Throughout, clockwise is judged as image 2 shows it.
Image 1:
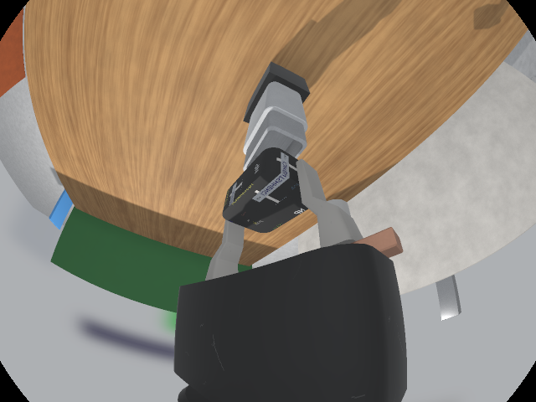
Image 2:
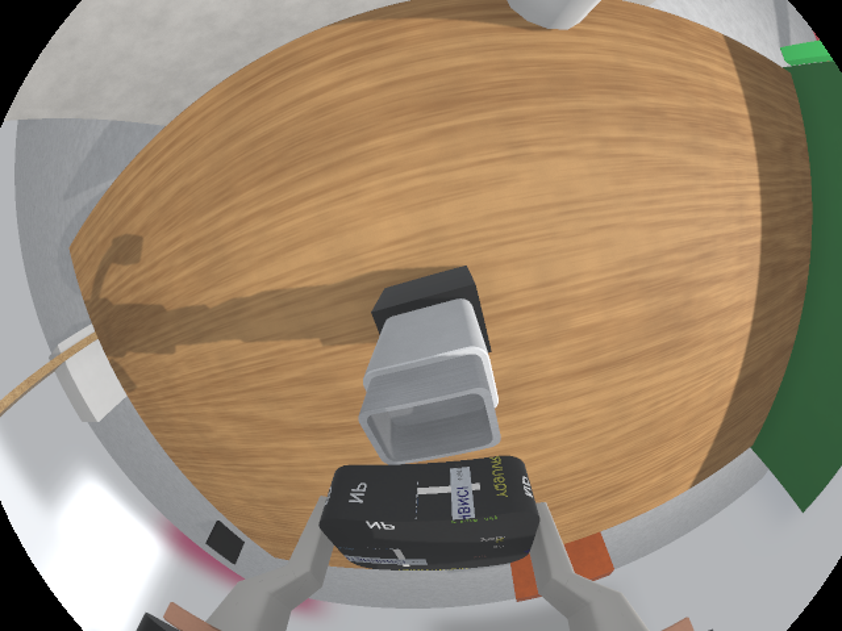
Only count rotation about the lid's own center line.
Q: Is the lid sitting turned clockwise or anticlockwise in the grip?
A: Anticlockwise

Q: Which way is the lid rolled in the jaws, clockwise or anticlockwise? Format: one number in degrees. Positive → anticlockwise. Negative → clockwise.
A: 8
